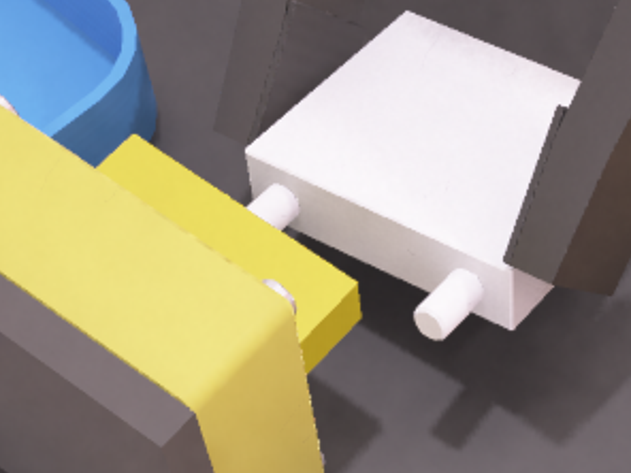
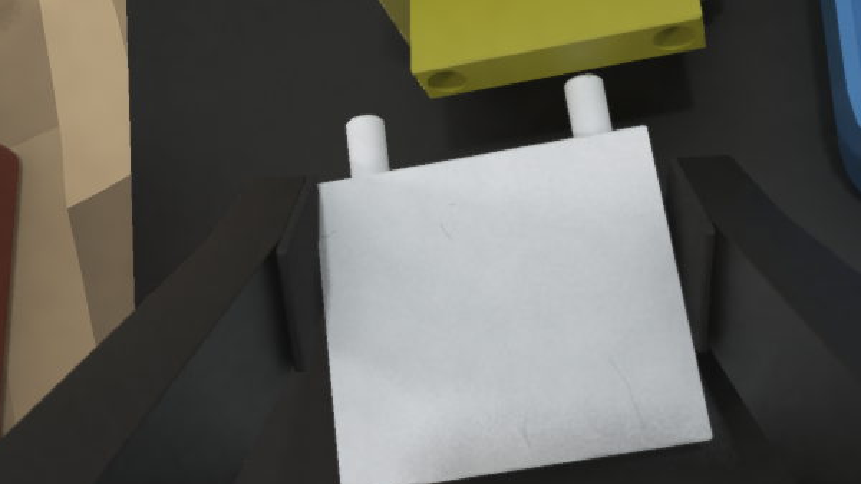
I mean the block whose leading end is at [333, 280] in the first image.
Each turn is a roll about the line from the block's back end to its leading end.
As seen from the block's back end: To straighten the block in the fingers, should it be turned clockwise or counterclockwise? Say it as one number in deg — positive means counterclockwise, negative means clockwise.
-6
